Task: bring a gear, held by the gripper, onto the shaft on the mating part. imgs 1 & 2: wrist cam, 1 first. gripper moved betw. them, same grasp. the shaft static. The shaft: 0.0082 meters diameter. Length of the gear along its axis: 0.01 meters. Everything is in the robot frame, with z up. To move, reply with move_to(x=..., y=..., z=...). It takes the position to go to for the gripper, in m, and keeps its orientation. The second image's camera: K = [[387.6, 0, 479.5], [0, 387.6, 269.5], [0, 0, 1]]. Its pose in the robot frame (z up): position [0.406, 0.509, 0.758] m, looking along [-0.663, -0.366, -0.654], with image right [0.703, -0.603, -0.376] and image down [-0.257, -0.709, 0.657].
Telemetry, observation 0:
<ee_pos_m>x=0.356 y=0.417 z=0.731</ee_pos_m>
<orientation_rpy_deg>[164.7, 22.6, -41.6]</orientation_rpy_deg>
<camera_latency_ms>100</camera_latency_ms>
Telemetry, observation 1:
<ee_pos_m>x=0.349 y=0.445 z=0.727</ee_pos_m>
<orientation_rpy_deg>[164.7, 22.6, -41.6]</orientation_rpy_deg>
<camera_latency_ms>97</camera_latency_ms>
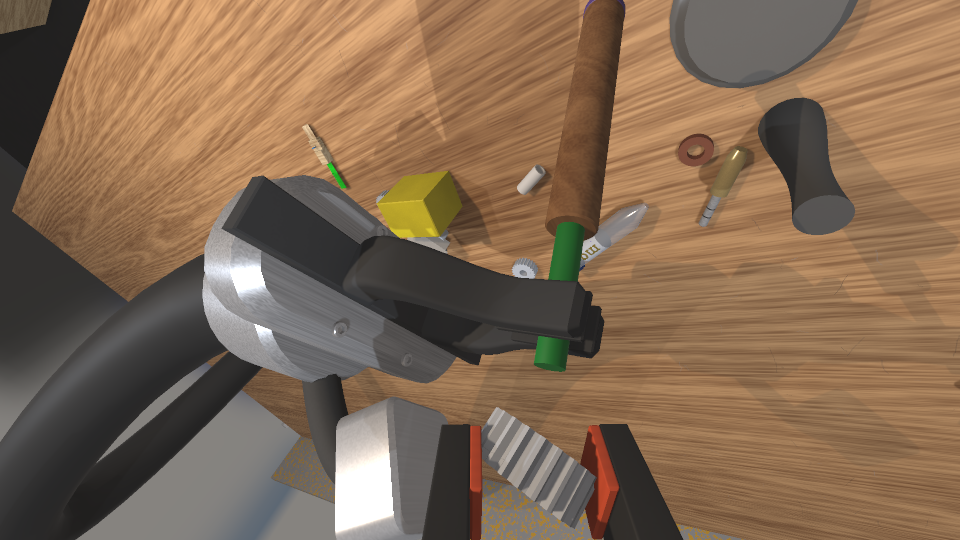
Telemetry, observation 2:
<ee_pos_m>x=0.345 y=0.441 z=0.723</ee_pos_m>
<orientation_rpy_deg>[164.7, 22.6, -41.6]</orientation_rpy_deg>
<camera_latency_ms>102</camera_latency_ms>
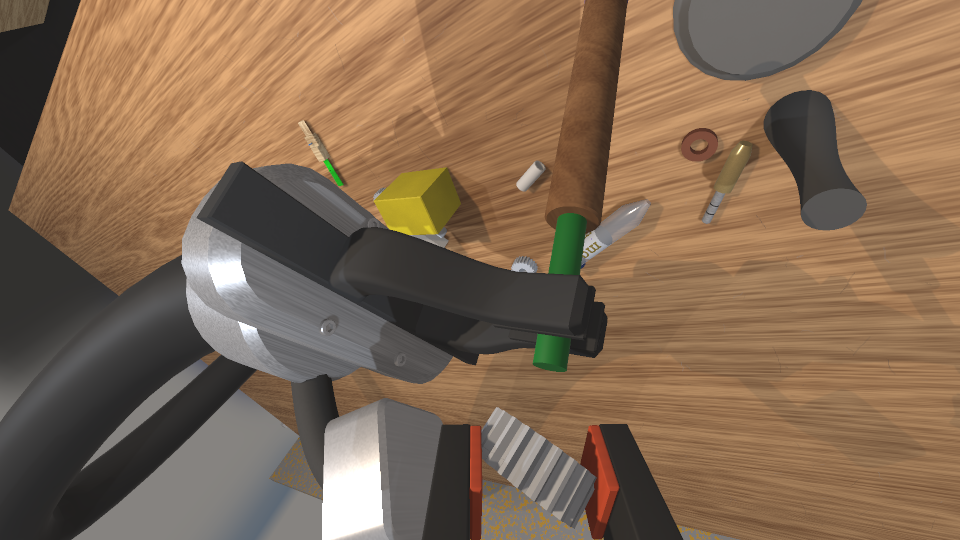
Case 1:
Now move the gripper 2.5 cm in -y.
move_to(x=0.345, y=0.416, z=0.723)
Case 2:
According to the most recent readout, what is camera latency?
102 ms
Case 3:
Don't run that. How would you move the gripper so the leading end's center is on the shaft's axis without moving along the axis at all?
move_to(x=0.344, y=0.442, z=0.723)
